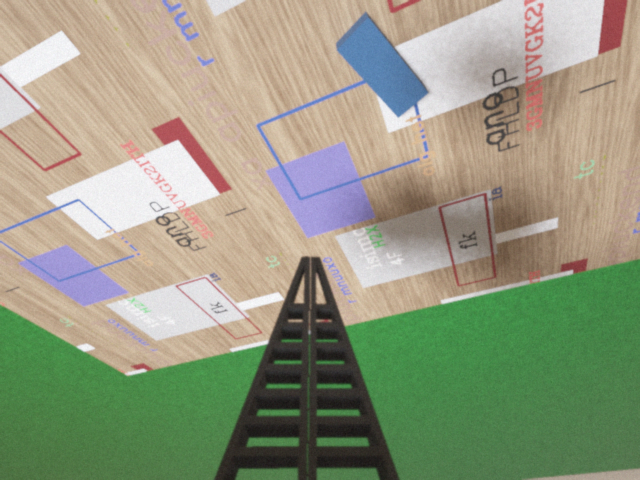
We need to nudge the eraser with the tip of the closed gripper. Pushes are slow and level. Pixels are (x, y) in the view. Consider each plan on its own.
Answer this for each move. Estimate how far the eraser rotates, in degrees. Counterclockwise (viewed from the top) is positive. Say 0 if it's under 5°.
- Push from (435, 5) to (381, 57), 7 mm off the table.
20
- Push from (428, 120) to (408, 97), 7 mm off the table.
0
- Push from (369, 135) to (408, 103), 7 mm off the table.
18
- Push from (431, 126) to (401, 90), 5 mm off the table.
0
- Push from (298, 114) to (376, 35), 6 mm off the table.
-38
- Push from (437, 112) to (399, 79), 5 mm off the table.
0
